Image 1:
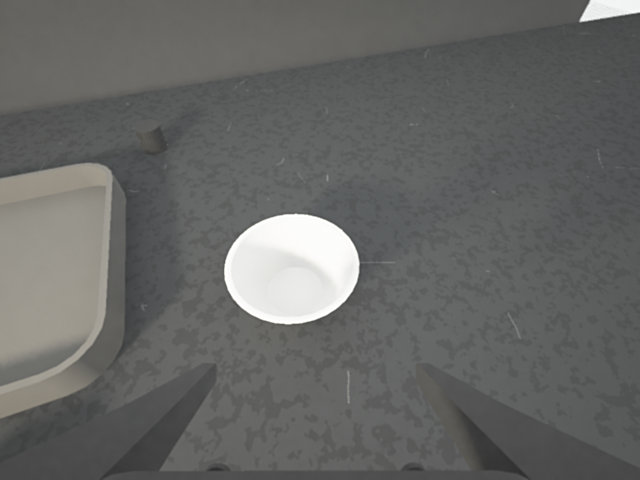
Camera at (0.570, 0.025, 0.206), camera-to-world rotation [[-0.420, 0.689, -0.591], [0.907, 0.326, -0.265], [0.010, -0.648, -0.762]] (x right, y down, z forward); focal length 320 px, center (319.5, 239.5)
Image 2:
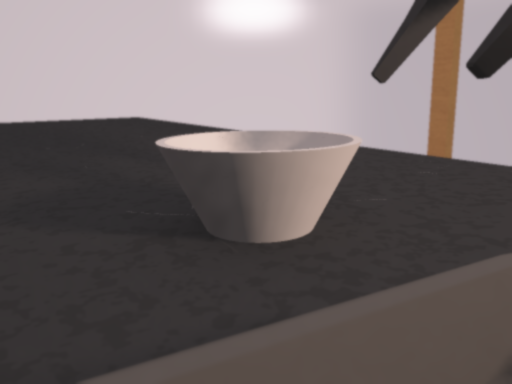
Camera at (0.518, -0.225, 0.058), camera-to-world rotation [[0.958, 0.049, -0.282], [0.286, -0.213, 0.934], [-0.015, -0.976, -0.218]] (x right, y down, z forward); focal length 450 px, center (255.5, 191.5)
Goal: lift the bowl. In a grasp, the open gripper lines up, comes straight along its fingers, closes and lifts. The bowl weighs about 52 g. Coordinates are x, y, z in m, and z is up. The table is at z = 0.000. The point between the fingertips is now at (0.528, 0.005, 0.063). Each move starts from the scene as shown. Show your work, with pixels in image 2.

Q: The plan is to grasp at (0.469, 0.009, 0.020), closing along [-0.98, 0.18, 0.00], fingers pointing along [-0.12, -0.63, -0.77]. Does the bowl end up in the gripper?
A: Open fingertips: (225, 159) and (374, 169)
Their height above the table: 0.020 m
Way in: clear.
Between the pads: nothing. They close 0.012 m to the side of it.
Answer: No

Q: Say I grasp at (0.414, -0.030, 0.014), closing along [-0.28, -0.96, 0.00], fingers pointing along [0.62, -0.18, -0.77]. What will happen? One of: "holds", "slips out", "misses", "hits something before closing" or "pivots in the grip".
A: Open fingertips: (93, 203) and (220, 171)
Their height above the table: 0.014 m
Way in: clear.
Between the pads: nothing. They close 0.016 m to the side of it.
Answer: misses
